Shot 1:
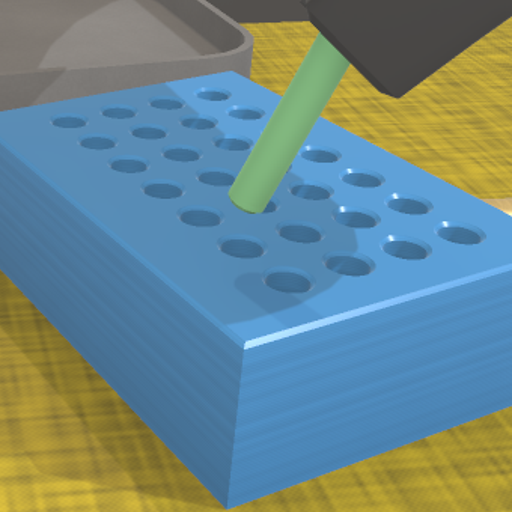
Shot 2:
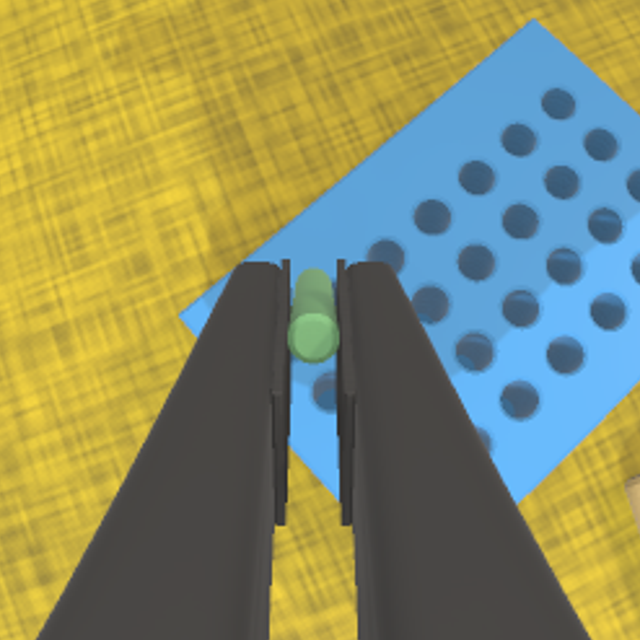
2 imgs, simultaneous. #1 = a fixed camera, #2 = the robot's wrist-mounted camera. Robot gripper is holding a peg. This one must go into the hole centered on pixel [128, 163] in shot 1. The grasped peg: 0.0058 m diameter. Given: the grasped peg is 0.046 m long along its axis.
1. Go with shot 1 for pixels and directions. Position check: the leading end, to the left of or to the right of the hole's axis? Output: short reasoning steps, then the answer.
Leading end at [243, 205], hole at [128, 163]
Gap along the axis ≈ 8.8 mm
Pushed straight in, it lands at [238, 257]
Its miss has a component of 115.3 px to the right
Scale that way ≈ 6.13 px/mm
Offset = 115.3 / 6.13 = 18.8 mm
Final answer: Right

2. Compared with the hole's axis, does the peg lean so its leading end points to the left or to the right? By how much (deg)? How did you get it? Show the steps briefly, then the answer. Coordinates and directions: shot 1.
Leading end at [243, 205]
20 mm back along its center line: [309, 90]
If it were straight, that would be at [256, 77]
The difference has a component of 54.6 px to the right
At about 7.31 px/mm, that's 54.6 / 7.31 = 7.5 mm
Its tail end leans asin(7.5 / 20) = 22° that way, so its leading end points to the left
Final answer: 22° left

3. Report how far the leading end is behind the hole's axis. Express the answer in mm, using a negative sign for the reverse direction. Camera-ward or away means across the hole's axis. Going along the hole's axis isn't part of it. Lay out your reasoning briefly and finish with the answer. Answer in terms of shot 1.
Shot 1: leading end at [243, 205], hole at [128, 163]
Shot 2: leading end at [313, 285], hole at [477, 176]
Let g be the gap along the axis, d the offset away from shot 1's camera, and s the offset to the right in shot 1
s ≈ 18.8 mm
In shot 1 it looks -5.3 mm out along the axis: 0.91 g + 0.41 d - 0.02 s = -5.3
In shot 2 it looks -18.1 mm across the axis (right is positive): 0.87 d + 0.49 s = -18.1
Solving: g = 8.7 mm, d = -31.4 mm
Final answer: -31.4

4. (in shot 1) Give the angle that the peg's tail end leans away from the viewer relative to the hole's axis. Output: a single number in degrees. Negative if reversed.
0
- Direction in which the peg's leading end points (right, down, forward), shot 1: [-0.37, 0.81, 0.45]
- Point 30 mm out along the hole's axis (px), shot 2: [504, 102]
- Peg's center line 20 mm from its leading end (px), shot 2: [313, 303]
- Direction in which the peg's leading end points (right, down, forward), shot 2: [0.00, 0.00, 1.00]
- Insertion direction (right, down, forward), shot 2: [0.03, 0.37, 0.93]
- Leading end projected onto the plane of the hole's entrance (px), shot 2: [315, 297]
